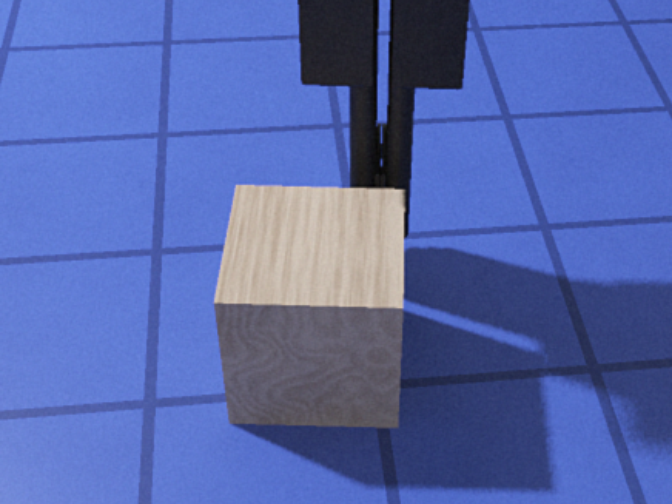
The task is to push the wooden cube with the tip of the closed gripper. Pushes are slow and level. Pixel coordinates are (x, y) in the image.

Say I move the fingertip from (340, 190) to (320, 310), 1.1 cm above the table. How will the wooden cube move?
It slides along with almost no turn.

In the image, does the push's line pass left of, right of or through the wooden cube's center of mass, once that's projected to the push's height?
Through it
